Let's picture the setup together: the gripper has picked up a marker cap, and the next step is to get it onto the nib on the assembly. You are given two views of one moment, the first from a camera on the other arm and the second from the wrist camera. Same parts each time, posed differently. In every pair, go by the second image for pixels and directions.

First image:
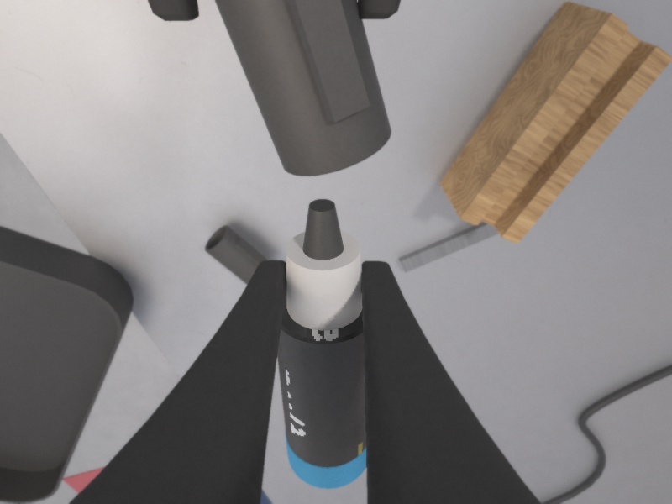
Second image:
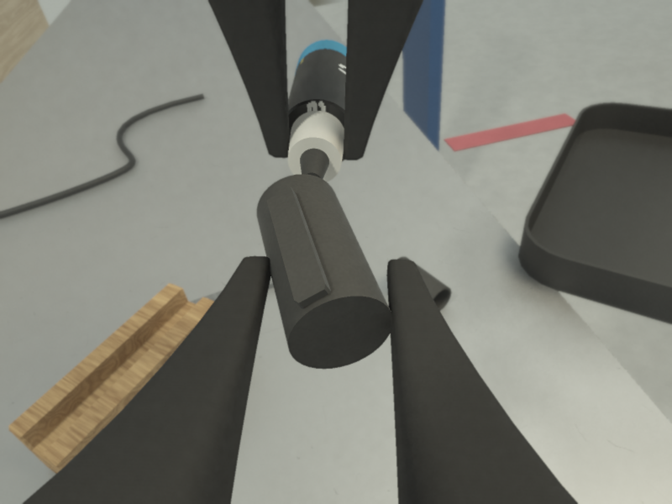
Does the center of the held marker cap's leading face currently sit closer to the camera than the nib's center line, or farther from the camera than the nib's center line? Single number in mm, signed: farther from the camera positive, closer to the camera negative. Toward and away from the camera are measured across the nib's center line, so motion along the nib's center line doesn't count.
1.8
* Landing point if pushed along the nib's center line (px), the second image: [301, 185]
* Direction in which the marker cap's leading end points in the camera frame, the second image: [-0.26, -0.64, 0.72]

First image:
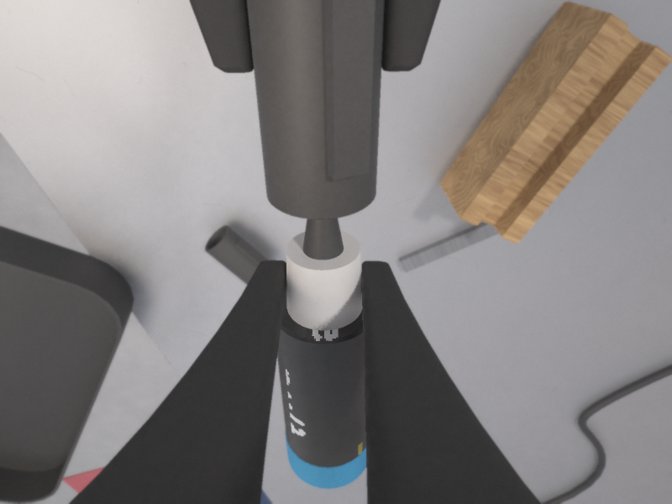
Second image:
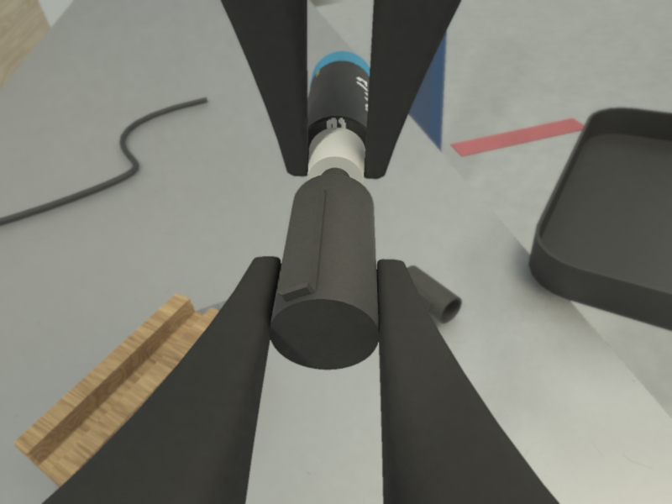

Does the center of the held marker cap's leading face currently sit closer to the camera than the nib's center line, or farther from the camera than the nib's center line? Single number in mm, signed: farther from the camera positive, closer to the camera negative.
0.0
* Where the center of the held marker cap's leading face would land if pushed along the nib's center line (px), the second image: [333, 202]
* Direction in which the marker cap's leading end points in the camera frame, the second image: [0.04, -0.65, 0.76]

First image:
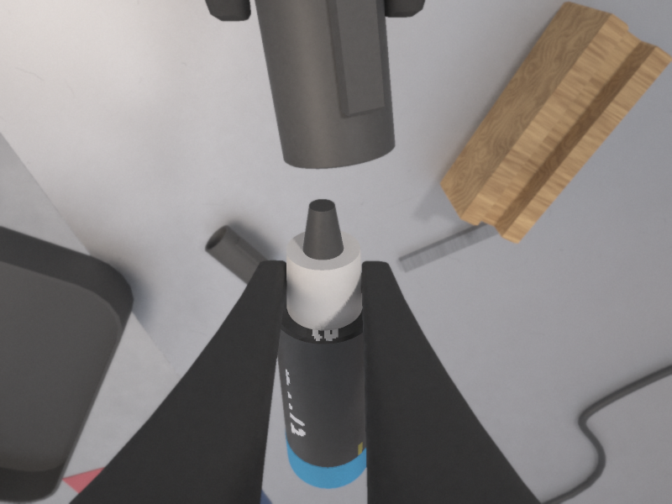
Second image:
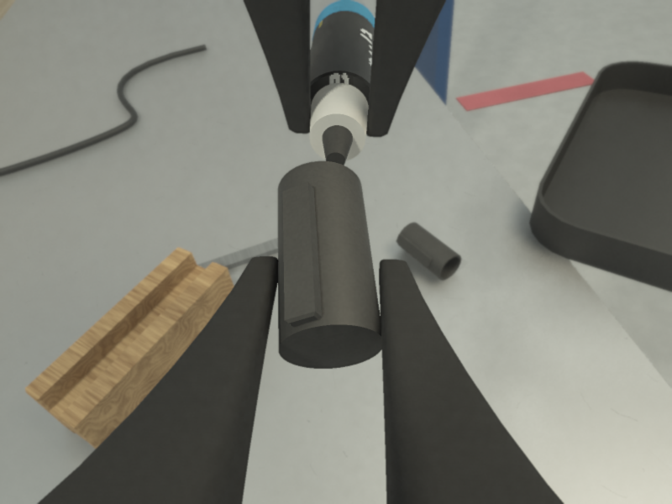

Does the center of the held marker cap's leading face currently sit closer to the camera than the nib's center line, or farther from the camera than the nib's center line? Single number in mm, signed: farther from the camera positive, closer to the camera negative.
2.1
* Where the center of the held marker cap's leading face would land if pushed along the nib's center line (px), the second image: [322, 166]
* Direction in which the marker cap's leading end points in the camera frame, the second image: [-0.07, -0.82, 0.57]

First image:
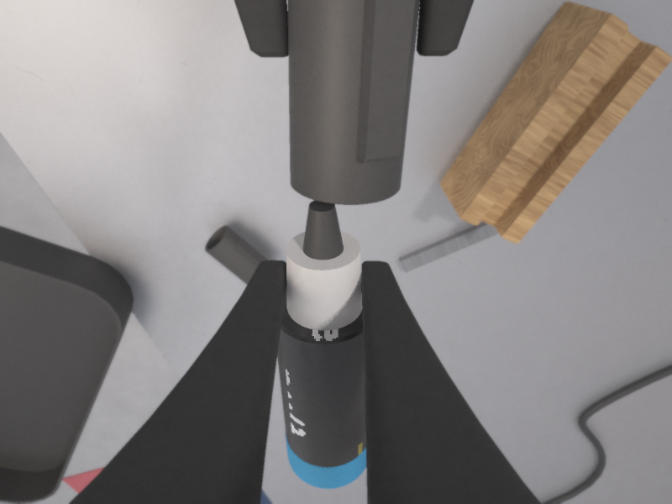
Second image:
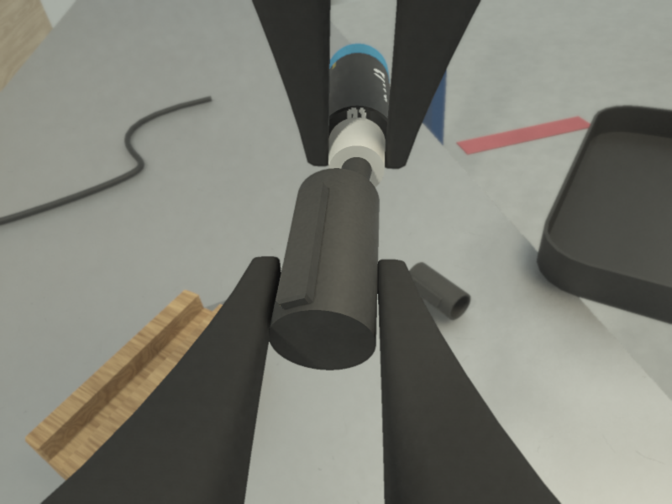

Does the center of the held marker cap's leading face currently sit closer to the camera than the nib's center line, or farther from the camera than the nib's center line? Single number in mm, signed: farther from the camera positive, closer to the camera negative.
0.2
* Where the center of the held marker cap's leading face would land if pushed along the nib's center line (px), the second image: [338, 191]
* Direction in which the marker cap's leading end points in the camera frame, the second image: [0.08, -0.72, 0.69]

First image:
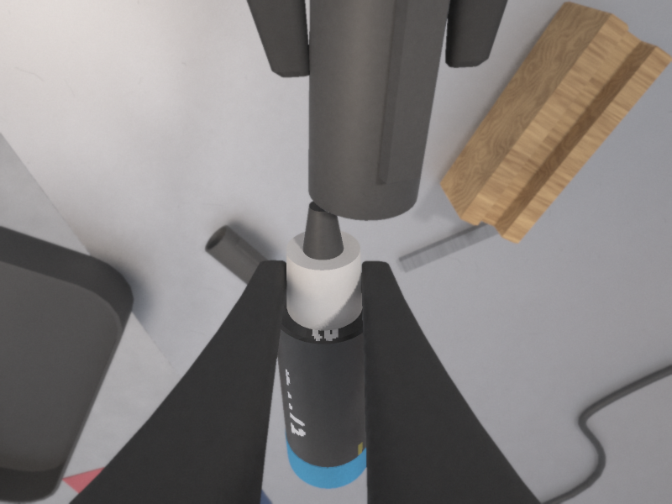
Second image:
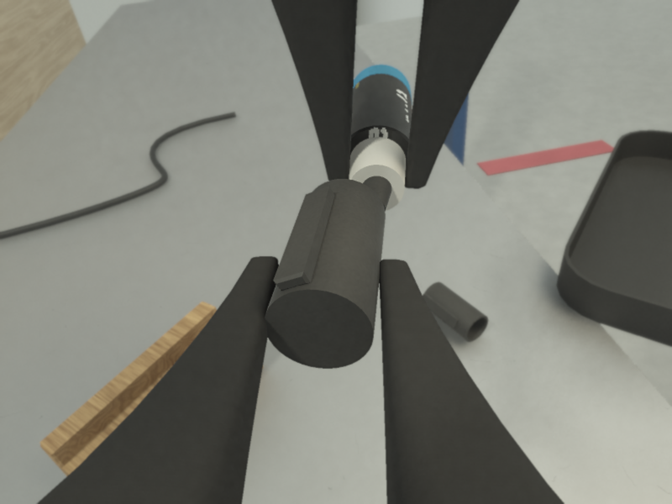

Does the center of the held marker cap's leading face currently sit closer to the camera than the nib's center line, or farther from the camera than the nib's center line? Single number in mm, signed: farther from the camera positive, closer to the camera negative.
0.4
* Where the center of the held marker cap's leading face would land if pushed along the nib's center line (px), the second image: [345, 208]
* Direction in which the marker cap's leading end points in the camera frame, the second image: [0.13, -0.59, 0.80]

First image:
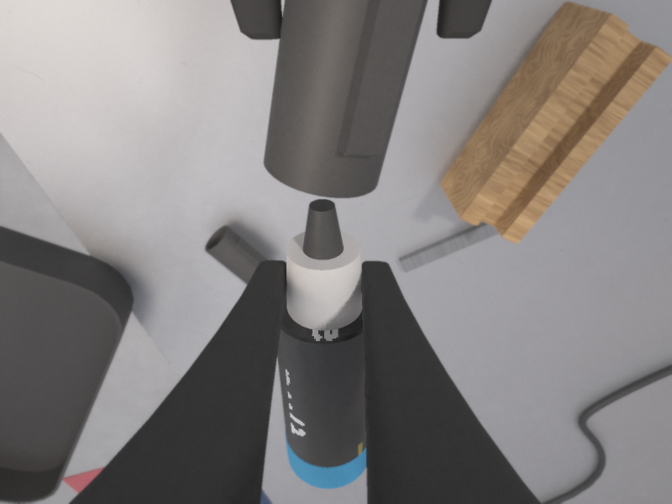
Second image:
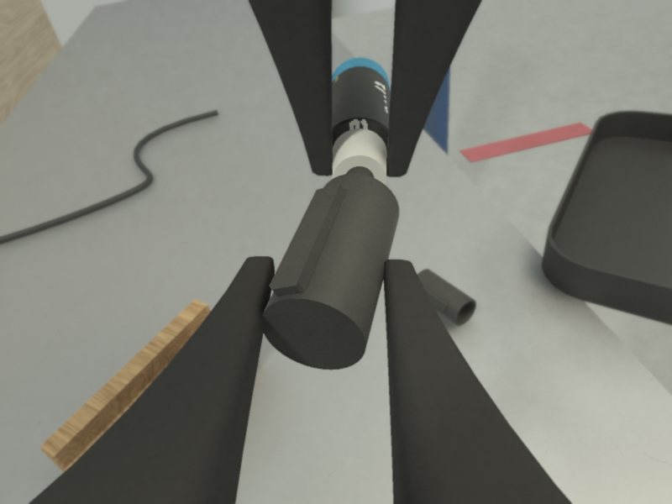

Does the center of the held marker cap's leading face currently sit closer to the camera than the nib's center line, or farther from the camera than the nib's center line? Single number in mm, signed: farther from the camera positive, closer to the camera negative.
-2.4
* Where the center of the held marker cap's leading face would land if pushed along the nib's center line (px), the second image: [358, 190]
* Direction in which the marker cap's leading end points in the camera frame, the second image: [0.25, -0.65, 0.72]
